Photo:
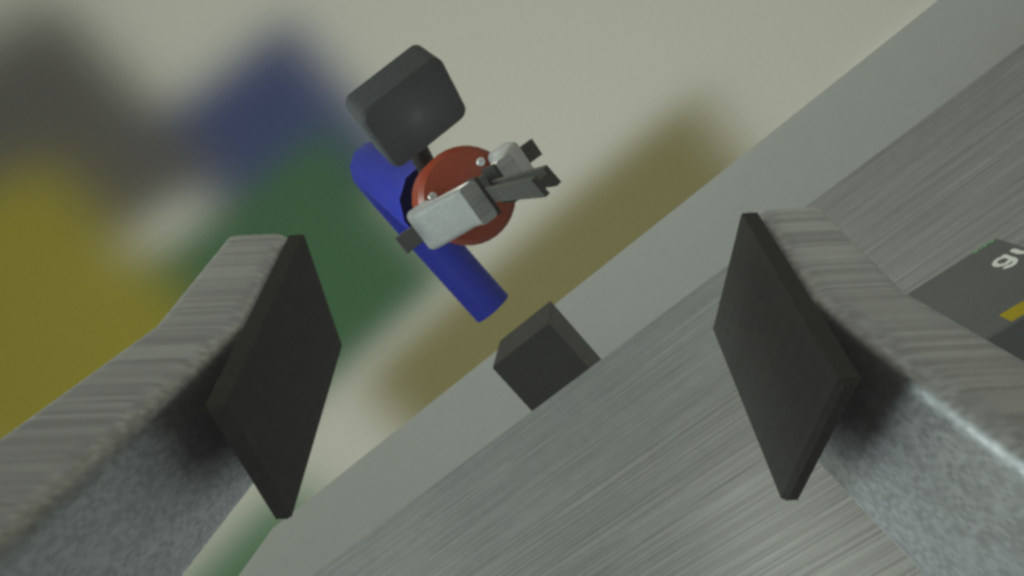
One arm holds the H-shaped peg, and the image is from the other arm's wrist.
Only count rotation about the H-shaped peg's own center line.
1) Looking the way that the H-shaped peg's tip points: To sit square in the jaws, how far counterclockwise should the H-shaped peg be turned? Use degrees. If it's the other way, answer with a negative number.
7
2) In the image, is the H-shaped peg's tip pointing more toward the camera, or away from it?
toward
